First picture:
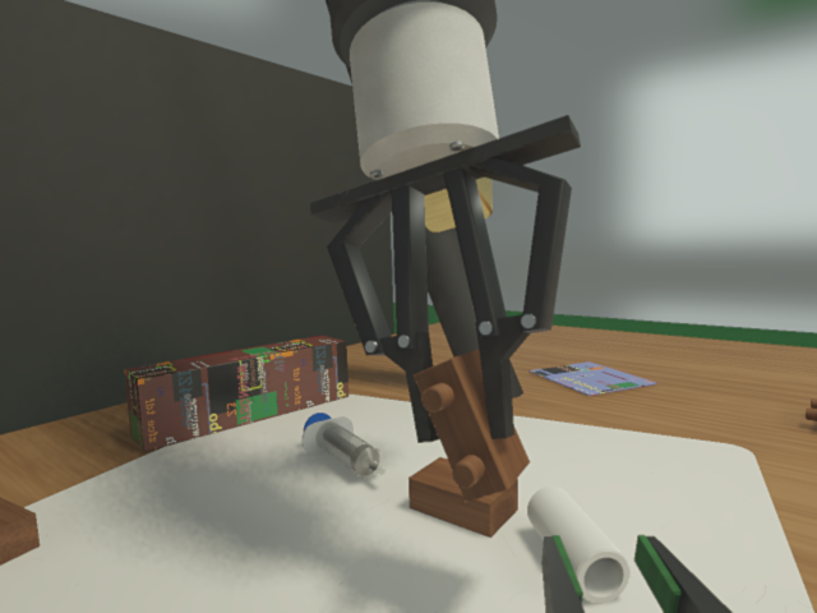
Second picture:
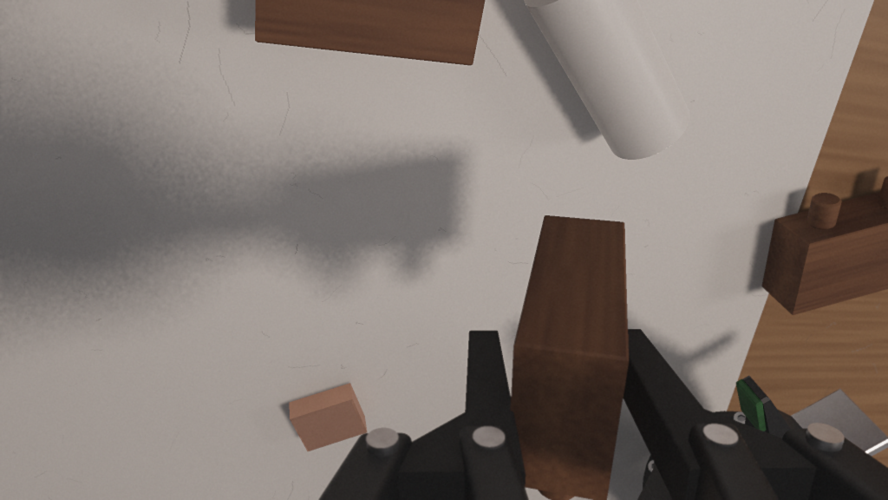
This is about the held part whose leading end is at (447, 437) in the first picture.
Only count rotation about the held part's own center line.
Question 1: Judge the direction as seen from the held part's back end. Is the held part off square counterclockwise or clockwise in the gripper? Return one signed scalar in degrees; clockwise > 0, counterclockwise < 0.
14
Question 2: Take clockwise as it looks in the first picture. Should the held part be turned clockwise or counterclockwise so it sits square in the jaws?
clockwise
